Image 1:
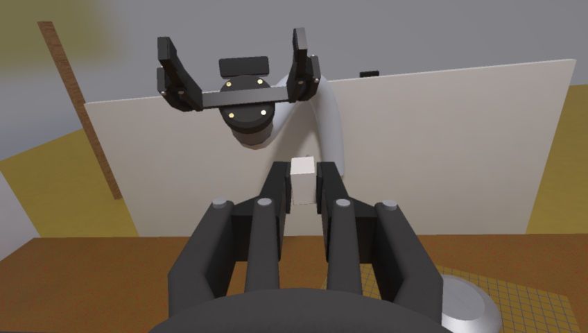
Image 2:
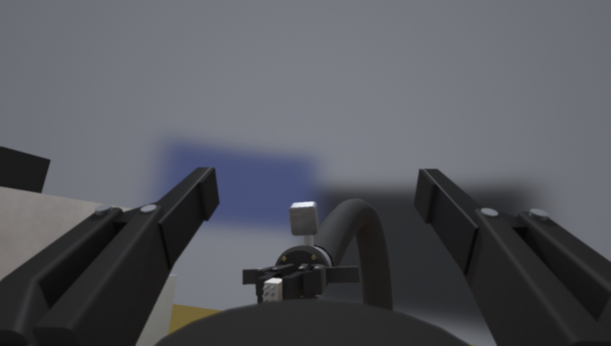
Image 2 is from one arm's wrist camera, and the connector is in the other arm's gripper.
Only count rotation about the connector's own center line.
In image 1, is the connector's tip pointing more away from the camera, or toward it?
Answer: Away
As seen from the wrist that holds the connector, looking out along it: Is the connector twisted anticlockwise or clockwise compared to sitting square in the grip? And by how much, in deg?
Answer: Anticlockwise, 5 degrees
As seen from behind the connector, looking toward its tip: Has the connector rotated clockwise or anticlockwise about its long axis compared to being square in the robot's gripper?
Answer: Anticlockwise
